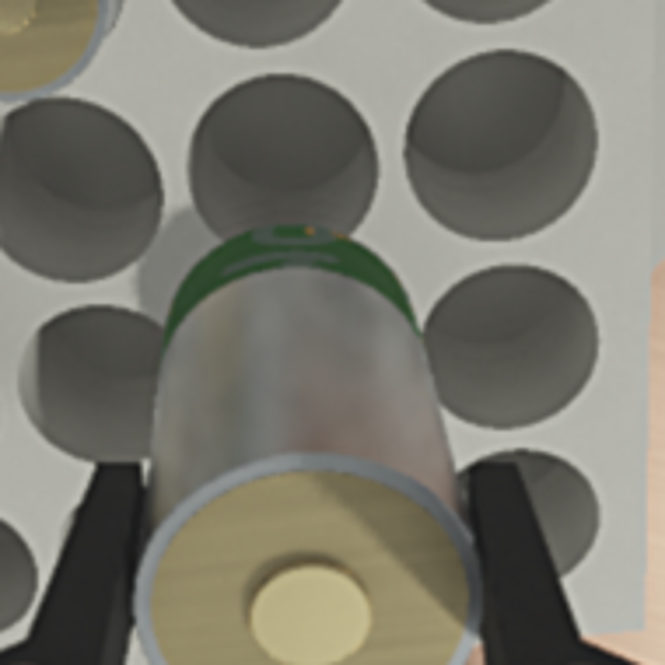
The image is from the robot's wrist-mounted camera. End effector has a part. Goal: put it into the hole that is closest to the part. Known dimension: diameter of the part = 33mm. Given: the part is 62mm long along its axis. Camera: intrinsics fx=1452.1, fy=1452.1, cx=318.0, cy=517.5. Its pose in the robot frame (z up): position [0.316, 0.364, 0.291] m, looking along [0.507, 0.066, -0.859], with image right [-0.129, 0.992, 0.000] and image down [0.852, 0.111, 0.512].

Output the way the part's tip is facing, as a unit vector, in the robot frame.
[0.01, -0.04, -1.00]
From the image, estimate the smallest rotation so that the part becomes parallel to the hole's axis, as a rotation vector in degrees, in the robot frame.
[3, 1, 0]
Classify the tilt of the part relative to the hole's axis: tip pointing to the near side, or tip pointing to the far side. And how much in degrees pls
0°
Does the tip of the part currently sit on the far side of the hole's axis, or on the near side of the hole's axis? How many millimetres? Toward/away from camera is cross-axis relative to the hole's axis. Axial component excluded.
1 mm to the near side
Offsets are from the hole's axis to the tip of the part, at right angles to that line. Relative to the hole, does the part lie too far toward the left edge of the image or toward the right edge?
It lies too far toward the right edge.
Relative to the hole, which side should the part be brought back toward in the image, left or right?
Left
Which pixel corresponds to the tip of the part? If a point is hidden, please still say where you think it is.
(291, 345)
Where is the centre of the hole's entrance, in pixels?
(282, 171)
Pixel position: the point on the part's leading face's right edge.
(417, 350)
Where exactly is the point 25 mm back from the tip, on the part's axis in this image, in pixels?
(297, 433)
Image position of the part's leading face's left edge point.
(163, 340)
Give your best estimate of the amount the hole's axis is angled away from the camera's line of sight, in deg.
17
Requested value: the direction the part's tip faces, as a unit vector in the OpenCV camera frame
[-0.04, -0.51, 0.86]
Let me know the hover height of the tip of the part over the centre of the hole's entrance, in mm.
75
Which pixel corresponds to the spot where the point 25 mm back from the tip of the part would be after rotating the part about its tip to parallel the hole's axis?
(287, 434)
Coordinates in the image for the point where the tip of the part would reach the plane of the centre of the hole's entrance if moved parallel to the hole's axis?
(298, 168)
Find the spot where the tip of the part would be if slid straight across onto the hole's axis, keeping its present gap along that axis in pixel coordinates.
(270, 348)
